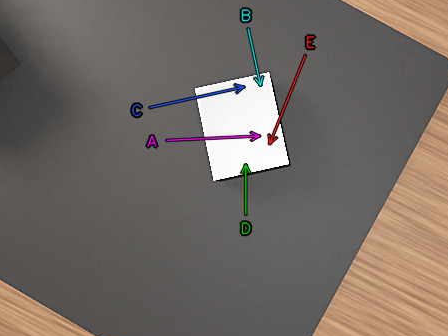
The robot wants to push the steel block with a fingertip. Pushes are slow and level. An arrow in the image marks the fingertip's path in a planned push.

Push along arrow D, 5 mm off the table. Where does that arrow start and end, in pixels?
From (245, 214) to (245, 164)

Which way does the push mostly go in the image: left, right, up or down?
up

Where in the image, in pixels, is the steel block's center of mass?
(244, 128)

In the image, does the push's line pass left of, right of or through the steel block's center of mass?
Through it

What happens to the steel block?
It slides along with almost no turn.
